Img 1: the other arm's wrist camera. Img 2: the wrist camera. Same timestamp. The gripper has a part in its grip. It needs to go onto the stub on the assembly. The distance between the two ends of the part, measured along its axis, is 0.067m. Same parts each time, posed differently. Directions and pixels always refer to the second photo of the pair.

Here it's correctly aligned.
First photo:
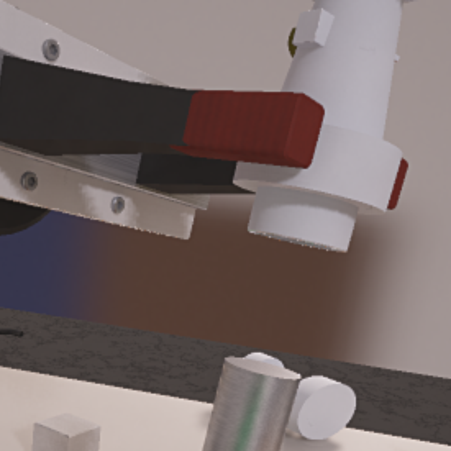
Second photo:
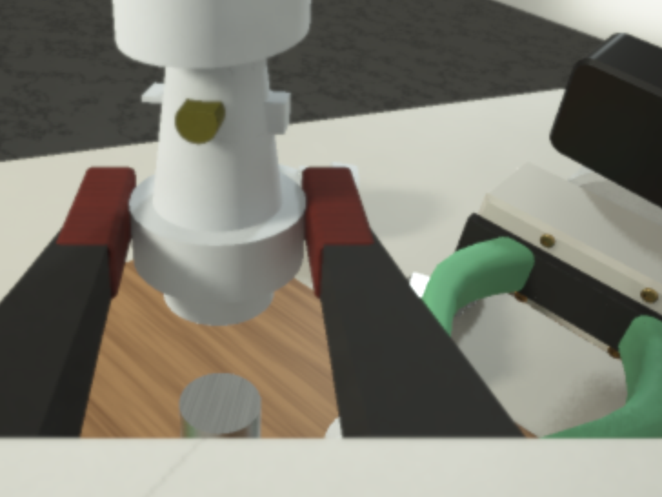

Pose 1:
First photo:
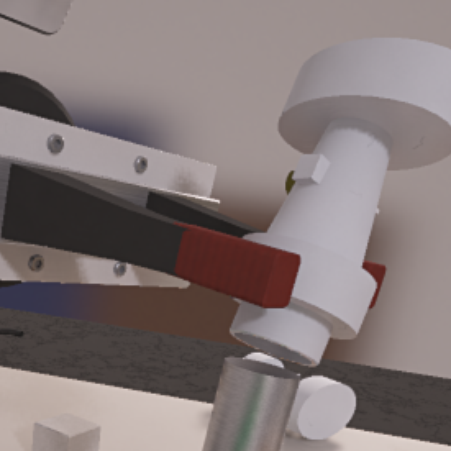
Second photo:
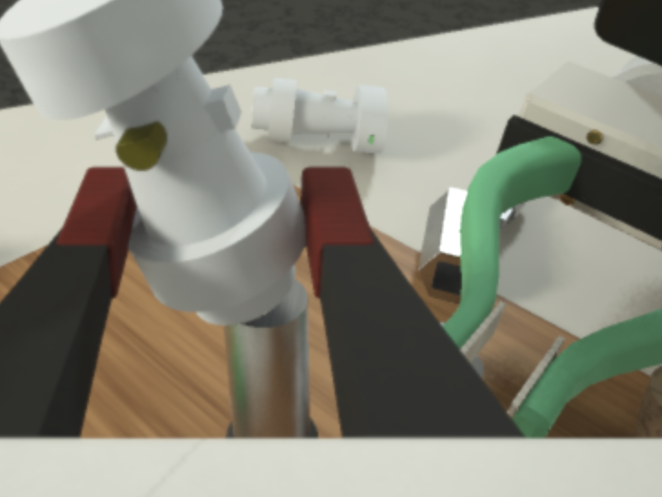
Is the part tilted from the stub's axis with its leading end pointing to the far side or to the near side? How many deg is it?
1° to the far side
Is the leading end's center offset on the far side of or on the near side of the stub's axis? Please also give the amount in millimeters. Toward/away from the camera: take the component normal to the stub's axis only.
0.9 mm to the near side
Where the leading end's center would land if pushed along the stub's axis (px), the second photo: [245, 302]
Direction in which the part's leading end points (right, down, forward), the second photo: [0.35, 0.82, 0.45]
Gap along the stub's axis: 4.2 mm

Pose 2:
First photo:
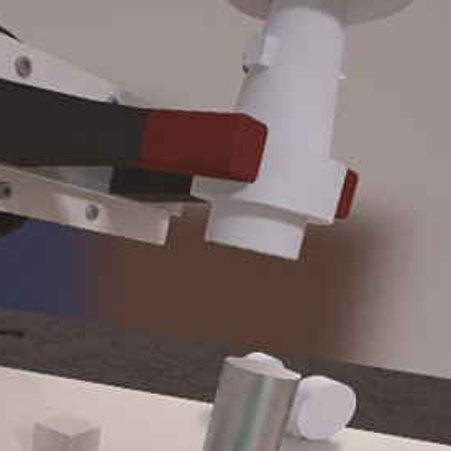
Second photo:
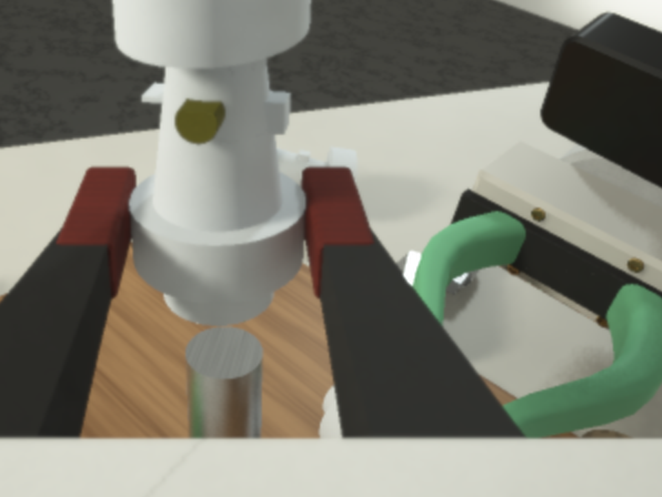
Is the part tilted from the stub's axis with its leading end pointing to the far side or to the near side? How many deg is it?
0°
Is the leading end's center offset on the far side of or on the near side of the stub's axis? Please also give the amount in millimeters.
11.5 mm to the near side
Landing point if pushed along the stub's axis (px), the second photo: [220, 388]
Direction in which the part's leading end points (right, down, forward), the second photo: [0.00, 0.91, 0.41]
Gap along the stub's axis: 24.9 mm

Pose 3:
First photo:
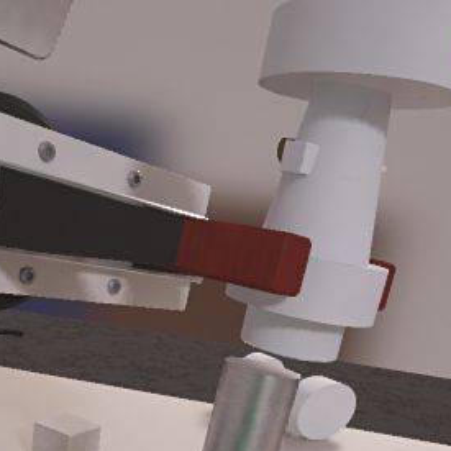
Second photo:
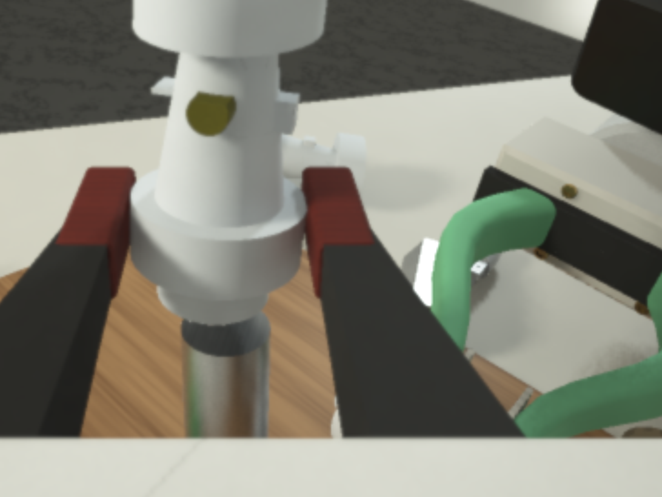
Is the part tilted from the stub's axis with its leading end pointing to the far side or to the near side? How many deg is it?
1° to the near side
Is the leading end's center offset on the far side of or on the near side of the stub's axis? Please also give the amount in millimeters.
3.5 mm to the far side
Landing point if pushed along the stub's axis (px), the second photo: [213, 316]
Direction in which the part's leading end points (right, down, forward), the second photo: [-0.07, 0.92, 0.38]
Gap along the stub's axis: 5.7 mm
